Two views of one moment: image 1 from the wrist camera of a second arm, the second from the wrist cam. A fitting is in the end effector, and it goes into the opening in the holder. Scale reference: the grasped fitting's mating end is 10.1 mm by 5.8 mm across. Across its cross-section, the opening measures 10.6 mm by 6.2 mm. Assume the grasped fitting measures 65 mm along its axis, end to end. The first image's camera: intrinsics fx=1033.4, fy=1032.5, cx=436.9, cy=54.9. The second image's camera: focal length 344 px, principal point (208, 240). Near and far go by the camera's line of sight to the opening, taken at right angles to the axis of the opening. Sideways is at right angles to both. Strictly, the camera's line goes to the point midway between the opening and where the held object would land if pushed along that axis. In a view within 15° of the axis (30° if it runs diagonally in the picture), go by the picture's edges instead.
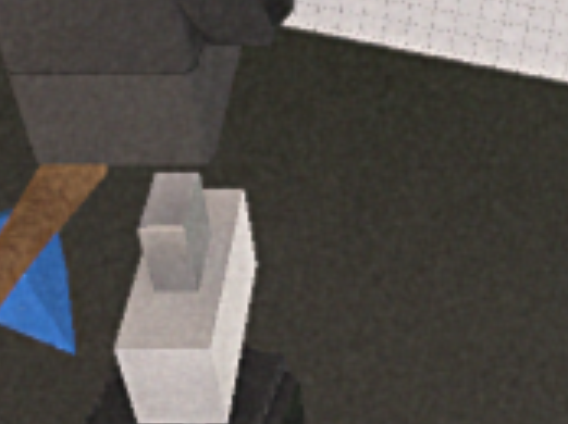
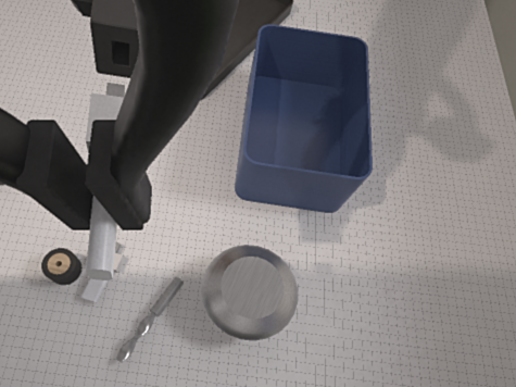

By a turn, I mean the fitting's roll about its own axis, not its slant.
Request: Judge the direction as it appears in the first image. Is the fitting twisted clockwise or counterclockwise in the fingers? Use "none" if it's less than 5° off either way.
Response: counterclockwise
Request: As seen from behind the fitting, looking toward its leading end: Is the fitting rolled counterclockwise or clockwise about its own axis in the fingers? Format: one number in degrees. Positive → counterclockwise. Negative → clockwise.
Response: -13.1
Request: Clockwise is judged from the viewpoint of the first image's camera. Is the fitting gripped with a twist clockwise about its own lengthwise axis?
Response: no
